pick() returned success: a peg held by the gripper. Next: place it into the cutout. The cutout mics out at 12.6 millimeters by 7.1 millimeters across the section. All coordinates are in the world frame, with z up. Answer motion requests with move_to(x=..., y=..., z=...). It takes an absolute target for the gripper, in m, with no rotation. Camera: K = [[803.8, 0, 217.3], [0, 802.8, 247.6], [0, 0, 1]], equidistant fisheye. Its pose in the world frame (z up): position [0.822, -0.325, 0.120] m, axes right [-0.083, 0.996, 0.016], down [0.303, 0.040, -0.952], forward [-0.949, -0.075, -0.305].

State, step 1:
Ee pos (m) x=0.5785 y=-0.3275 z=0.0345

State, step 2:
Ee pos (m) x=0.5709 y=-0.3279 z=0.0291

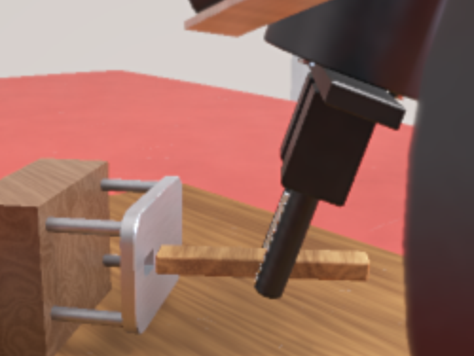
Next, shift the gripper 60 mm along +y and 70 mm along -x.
move_to(x=0.5009, y=-0.2679, z=0.0291)
